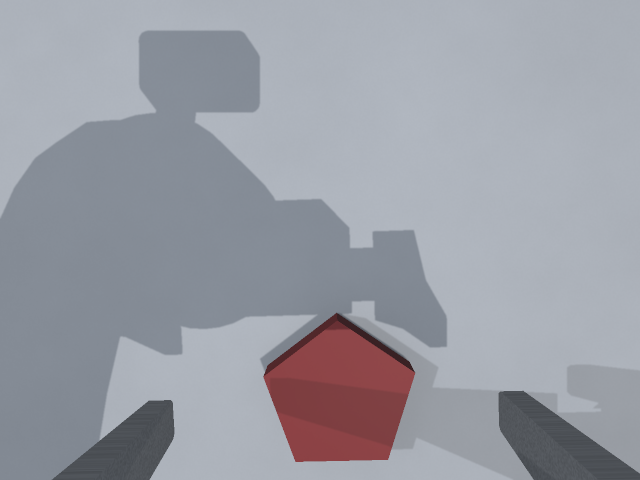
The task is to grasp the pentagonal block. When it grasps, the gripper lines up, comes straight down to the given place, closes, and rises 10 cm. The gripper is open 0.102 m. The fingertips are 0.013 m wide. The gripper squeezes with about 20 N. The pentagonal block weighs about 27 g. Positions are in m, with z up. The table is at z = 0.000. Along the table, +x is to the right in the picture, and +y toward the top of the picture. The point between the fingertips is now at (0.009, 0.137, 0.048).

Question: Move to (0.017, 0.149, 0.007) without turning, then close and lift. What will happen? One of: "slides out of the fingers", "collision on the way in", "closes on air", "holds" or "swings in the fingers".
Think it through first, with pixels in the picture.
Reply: Open fingertips: (227, 342) and (481, 335)
Their height above the table: 0.007 m
Way in: clear.
The fingers overlap it by 0.006 m from their tips.
They meet a corner or a slope.
That's too steep for friction to hold.
Answer: slides out of the fingers
